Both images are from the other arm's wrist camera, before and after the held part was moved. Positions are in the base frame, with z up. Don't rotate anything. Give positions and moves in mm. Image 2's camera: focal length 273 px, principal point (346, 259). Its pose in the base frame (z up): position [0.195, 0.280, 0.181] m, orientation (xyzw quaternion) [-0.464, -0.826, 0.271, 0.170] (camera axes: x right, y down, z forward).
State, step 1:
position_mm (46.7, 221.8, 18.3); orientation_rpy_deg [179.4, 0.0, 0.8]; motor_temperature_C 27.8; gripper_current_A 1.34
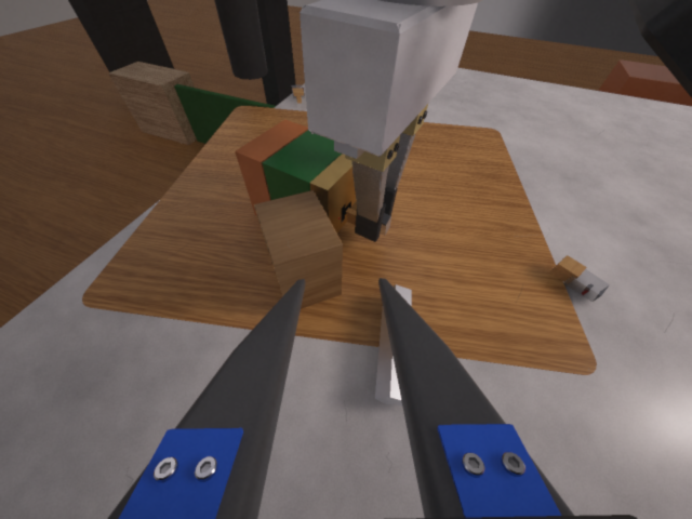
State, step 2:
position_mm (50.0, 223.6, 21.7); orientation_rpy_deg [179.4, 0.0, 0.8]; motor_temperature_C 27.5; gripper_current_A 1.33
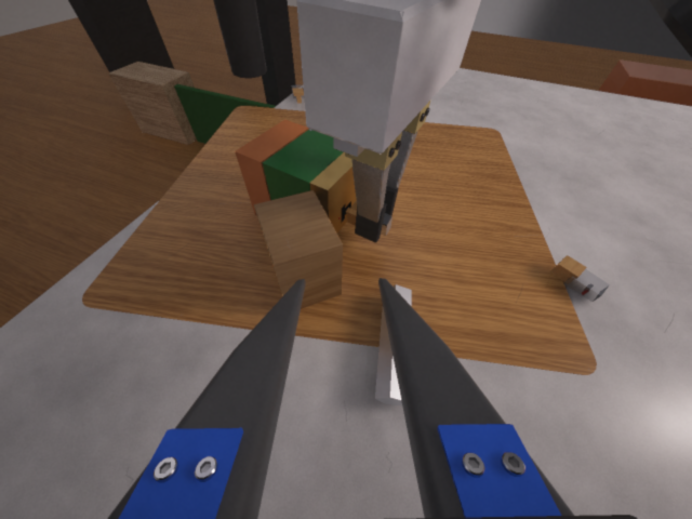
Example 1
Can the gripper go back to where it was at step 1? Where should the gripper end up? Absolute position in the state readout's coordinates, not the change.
(46.7, 221.8, 18.3)
